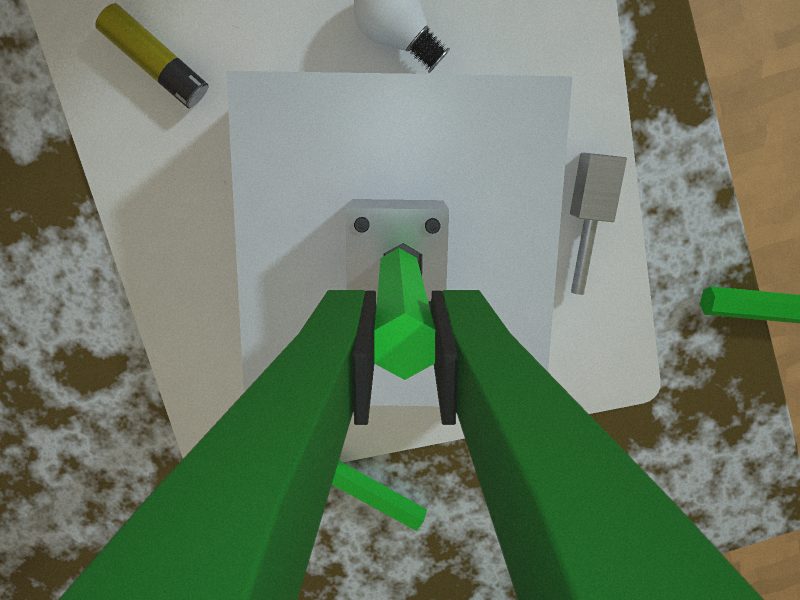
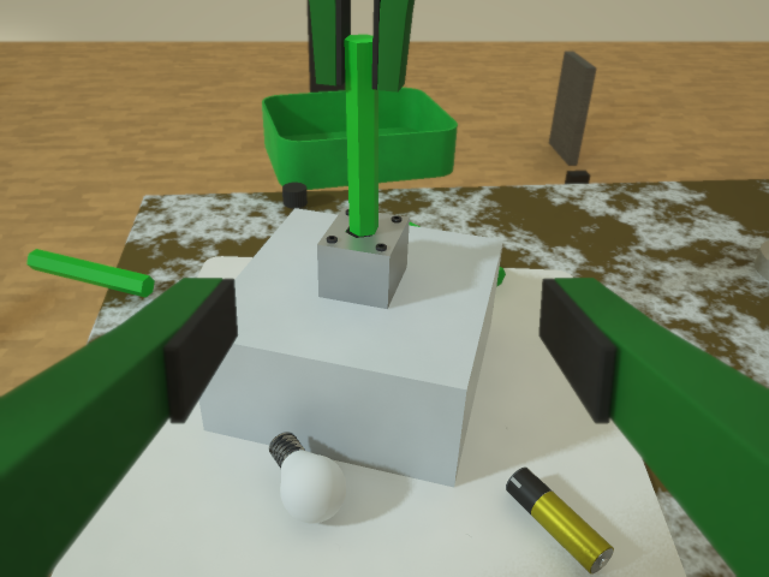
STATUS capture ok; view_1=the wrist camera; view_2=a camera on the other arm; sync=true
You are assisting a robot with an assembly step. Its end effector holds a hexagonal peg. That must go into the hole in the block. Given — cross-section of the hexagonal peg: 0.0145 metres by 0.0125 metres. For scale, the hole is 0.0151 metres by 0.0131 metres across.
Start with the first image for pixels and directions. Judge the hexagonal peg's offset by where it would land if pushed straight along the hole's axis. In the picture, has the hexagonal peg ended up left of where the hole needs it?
Yes

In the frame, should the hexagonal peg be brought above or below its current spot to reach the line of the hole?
Above

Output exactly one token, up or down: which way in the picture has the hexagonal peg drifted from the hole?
down

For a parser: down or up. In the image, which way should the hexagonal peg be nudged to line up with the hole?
up

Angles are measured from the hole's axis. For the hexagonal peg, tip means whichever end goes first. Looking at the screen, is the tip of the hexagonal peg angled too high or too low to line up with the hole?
Too low

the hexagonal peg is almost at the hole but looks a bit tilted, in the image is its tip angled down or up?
its tip is angled down.

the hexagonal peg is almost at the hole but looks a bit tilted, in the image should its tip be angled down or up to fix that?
its tip should be angled up.
